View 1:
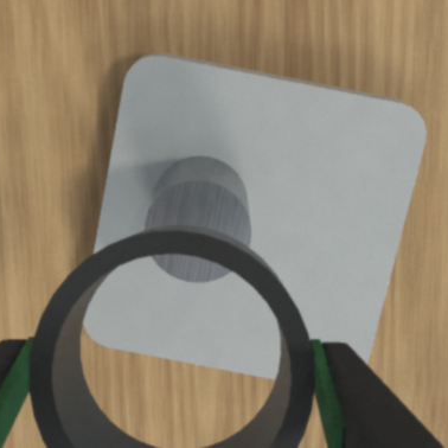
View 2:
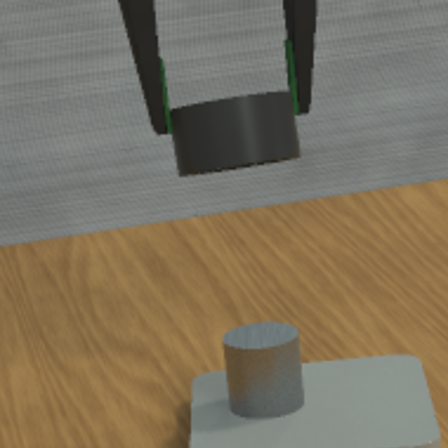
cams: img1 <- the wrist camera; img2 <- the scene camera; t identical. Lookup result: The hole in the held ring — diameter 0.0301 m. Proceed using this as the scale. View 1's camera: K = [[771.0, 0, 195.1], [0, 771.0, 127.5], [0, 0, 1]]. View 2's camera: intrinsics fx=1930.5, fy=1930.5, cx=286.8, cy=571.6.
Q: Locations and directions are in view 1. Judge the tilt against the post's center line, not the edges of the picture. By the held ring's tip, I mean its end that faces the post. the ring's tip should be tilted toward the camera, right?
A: yes
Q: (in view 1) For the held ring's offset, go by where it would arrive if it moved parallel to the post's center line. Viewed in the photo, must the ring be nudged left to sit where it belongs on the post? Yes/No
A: No
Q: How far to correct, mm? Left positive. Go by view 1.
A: -1.2 mm
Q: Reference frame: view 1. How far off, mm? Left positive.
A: 1.2 mm
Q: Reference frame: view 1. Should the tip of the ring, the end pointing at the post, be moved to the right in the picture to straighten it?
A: No
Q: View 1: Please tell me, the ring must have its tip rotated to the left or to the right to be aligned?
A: To the left.
